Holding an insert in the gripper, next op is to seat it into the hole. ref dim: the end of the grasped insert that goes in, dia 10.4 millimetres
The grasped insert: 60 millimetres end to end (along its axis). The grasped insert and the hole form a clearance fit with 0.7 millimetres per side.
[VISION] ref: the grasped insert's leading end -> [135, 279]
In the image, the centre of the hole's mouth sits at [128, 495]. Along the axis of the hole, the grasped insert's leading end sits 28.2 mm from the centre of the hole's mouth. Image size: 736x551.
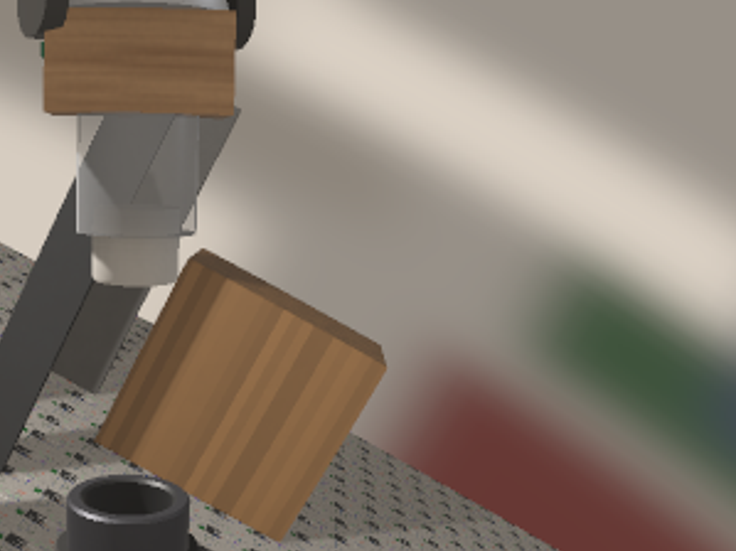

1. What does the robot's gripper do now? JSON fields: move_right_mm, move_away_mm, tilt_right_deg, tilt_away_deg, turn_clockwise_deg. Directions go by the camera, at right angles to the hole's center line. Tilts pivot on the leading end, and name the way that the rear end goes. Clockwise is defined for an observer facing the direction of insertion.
{"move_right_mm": -0.3, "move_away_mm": 0.5, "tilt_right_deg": 0, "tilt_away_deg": 0, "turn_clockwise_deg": 0}
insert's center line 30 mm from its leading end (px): [139, 30]
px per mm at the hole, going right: 7.7
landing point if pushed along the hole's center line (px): [130, 497]
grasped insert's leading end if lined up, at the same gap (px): [132, 279]
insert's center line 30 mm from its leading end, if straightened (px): [139, 30]
